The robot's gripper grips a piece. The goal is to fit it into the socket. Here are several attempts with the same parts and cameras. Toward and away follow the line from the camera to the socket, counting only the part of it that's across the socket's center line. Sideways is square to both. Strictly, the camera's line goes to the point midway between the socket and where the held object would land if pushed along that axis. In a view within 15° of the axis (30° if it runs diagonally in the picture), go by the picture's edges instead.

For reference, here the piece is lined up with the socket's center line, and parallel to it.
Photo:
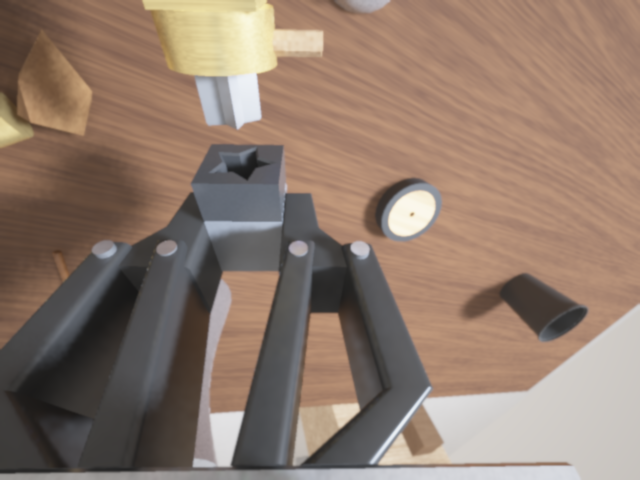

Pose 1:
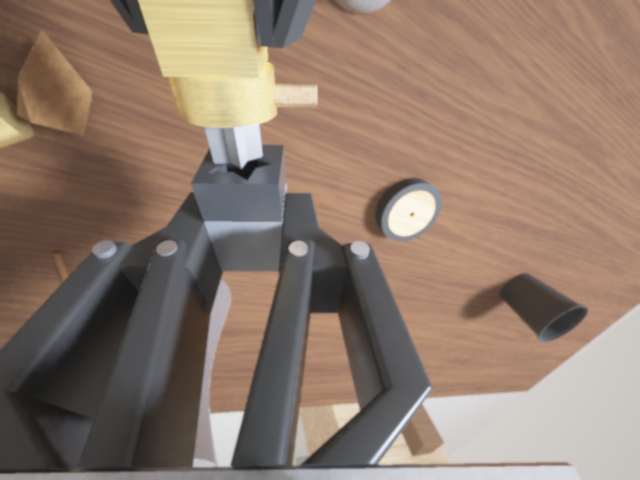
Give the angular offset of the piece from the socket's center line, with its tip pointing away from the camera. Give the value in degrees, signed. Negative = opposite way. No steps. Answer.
0
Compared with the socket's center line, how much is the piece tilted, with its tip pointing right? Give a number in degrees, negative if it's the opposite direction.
0
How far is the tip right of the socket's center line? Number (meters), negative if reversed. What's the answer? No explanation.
-0.0007

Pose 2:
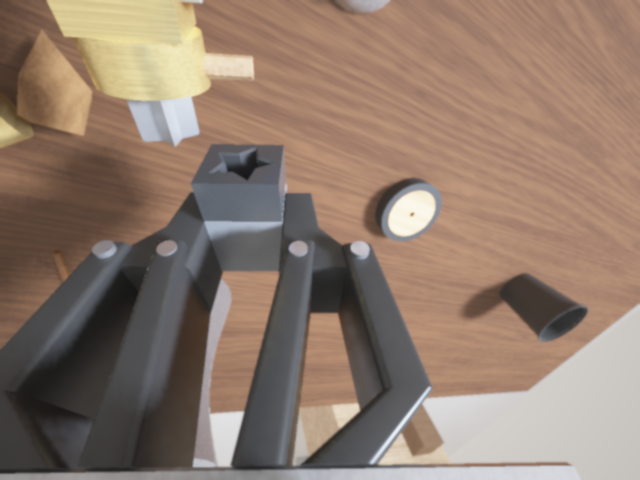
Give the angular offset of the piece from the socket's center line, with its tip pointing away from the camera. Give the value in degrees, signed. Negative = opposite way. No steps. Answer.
4
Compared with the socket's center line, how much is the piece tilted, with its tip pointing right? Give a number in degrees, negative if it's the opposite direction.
-3
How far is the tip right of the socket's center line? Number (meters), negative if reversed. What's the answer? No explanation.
-0.0150

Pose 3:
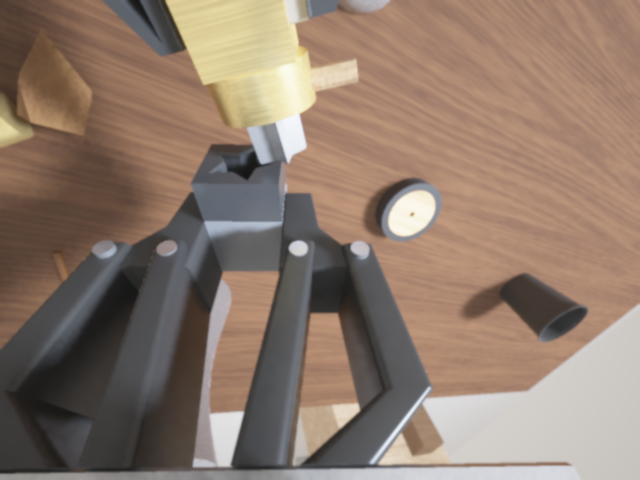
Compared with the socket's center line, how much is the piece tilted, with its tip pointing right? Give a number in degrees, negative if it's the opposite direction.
12
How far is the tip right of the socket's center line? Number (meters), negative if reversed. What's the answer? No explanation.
0.0109

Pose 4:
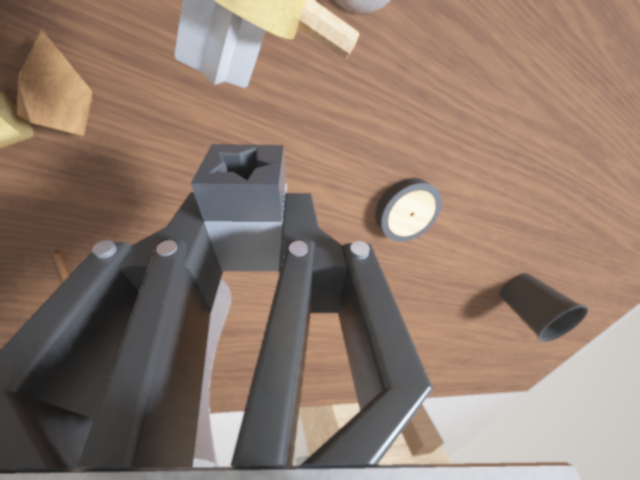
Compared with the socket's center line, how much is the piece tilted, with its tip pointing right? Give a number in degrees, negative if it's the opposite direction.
-26
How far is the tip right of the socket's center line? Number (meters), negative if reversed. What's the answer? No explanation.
-0.0024

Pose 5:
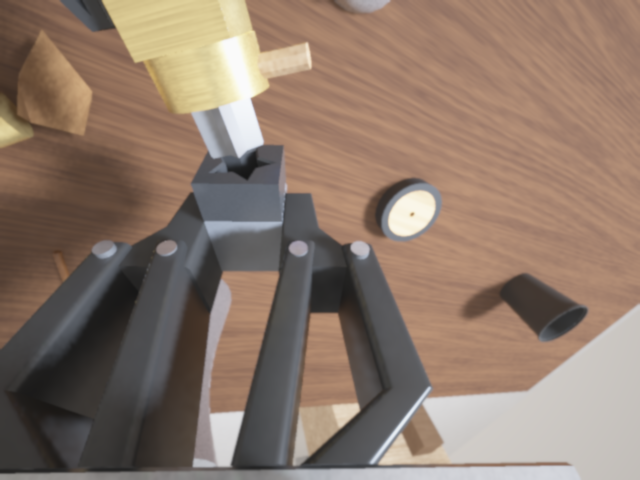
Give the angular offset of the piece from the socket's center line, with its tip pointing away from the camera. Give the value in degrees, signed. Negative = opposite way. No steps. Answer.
-7
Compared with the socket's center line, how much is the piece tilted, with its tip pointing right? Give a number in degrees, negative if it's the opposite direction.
10

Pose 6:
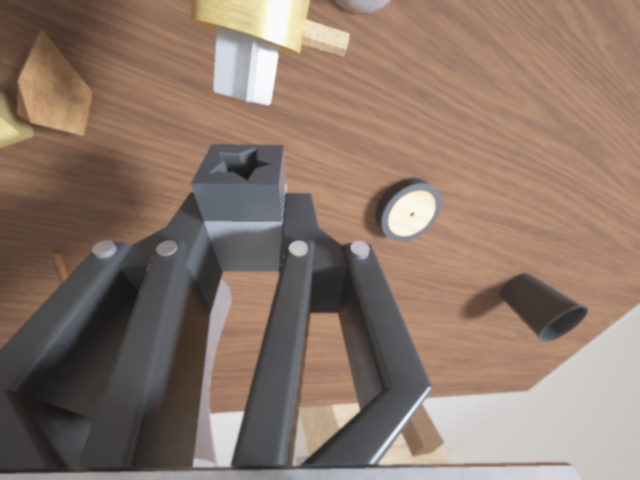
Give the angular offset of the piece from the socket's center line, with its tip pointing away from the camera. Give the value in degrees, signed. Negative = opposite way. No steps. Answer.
-14
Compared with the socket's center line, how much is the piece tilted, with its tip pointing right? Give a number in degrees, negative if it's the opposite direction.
-16
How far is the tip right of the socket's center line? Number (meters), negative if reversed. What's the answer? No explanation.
0.0026

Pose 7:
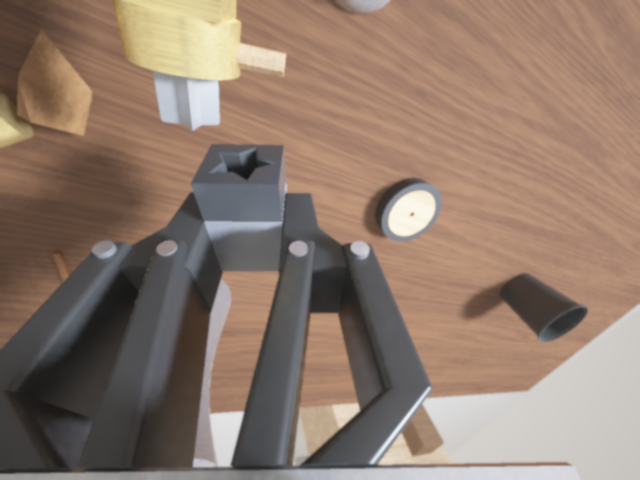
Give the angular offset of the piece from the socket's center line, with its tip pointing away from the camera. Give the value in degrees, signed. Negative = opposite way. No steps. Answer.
0
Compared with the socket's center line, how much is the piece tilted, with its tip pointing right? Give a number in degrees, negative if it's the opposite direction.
-10
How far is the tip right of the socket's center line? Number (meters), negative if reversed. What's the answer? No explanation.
-0.0097
